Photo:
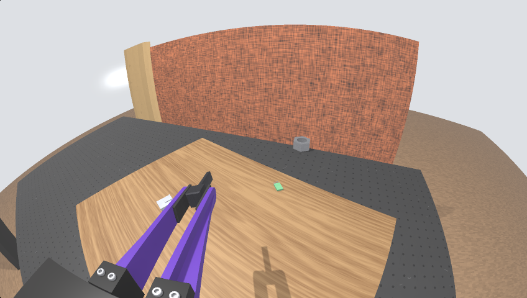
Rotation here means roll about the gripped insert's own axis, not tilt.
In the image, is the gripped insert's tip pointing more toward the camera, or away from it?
away
